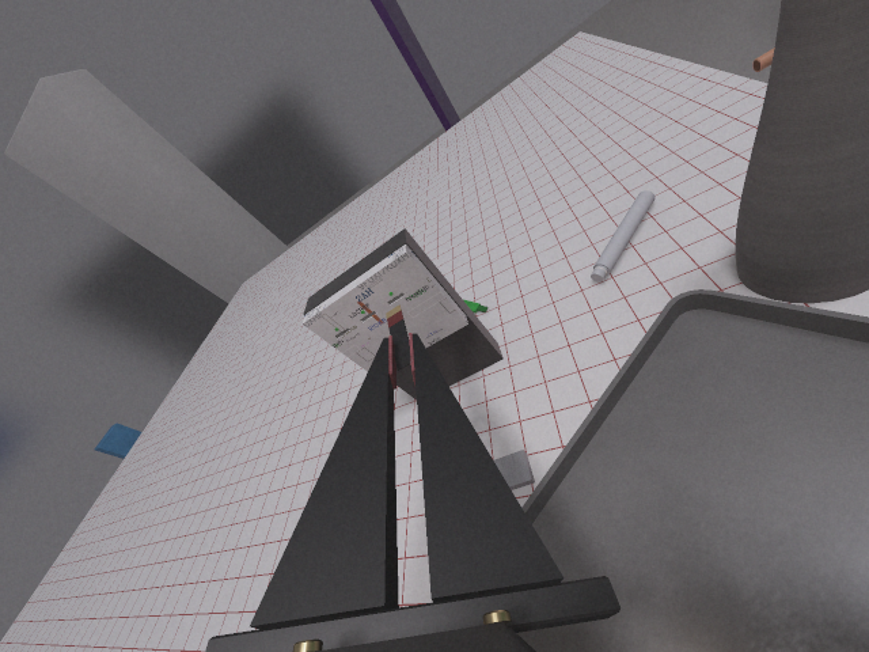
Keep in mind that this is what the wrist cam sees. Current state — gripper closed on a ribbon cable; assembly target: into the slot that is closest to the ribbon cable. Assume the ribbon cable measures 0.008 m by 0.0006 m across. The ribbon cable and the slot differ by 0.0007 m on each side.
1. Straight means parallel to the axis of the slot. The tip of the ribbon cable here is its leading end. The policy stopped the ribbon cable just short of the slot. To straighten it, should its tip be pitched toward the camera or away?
Its tip should be pitched away from the camera.
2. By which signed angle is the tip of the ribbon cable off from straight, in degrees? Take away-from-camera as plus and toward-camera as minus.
-2.2°
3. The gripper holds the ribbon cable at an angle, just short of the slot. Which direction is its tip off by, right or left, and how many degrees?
Left, 7.8 degrees
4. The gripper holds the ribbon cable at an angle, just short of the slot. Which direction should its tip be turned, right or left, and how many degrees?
Right, 7.8 degrees
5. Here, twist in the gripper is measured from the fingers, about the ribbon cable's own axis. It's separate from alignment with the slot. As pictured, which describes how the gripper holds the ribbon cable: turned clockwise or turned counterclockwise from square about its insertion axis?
It's held turned counterclockwise from square.
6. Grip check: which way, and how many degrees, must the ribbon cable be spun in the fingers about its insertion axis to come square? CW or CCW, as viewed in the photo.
CW 25.2°
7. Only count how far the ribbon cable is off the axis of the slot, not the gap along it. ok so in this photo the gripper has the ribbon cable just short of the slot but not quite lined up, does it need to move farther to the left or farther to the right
farther to the right
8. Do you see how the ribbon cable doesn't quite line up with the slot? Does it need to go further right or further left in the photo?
It needs to go further right.
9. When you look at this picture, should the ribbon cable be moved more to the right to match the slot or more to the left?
right
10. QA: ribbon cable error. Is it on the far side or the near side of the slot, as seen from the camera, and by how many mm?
Near side, 2 mm
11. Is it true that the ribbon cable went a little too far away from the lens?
No
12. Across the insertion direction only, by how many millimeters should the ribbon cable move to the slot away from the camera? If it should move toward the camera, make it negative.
+2 mm
